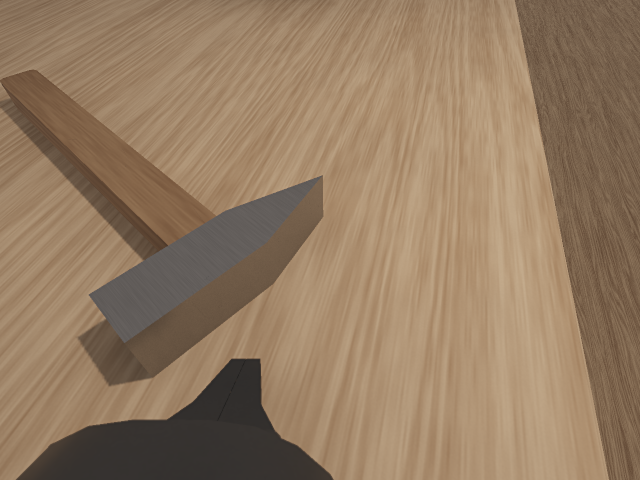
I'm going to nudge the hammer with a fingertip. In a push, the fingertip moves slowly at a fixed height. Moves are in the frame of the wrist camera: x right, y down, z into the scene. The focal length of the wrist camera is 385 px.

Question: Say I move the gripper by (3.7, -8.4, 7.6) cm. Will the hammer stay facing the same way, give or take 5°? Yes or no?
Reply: Yes
